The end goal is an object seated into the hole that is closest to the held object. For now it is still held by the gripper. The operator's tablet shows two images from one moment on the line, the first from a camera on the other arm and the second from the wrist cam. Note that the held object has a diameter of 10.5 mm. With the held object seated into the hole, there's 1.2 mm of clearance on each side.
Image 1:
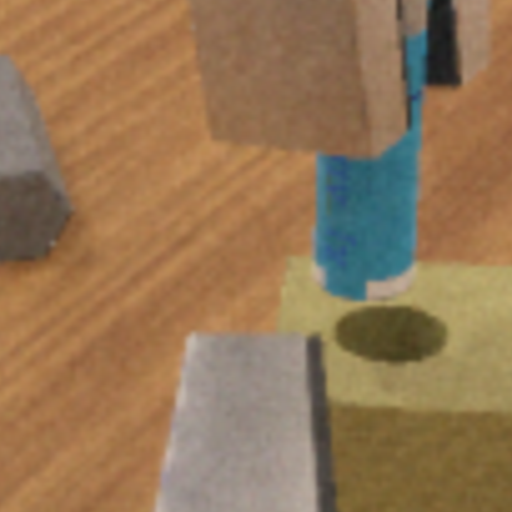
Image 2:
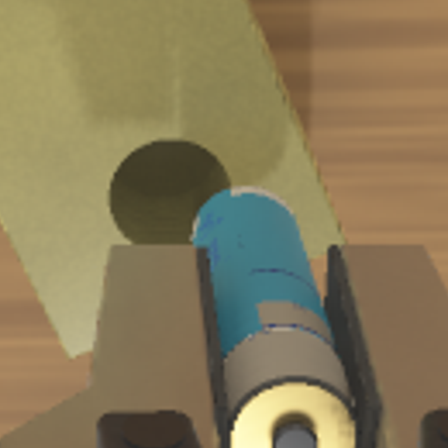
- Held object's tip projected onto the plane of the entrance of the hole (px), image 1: (360, 360)
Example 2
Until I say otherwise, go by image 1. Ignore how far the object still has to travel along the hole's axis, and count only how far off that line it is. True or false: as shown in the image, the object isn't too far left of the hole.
False
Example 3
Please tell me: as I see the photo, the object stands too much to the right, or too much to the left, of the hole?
Too much to the left
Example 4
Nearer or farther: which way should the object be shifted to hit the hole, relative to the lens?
Farther
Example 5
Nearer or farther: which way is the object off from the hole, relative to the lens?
Nearer
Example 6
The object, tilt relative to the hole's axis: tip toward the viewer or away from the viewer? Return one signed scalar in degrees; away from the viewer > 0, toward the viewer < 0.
0
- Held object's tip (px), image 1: (363, 279)
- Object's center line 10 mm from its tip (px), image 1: (367, 194)
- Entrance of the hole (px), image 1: (391, 333)
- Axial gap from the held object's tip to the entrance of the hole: 9.7 mm
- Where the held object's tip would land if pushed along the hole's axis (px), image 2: (236, 200)
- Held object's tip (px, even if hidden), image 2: (244, 234)
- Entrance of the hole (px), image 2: (170, 197)
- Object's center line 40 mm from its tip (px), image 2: (287, 416)
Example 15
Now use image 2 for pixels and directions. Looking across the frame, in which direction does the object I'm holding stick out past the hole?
To the right.
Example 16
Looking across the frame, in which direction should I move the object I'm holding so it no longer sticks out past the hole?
To the left.
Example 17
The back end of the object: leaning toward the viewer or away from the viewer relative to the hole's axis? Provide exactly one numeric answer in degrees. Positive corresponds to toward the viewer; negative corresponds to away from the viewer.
0
